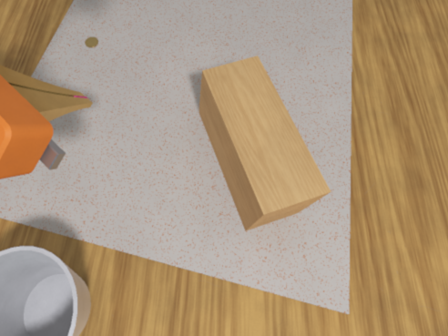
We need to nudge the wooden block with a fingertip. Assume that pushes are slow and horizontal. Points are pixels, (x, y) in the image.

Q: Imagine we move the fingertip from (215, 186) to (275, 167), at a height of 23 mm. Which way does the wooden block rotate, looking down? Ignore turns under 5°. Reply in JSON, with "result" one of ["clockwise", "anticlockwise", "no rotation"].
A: {"result": "anticlockwise"}
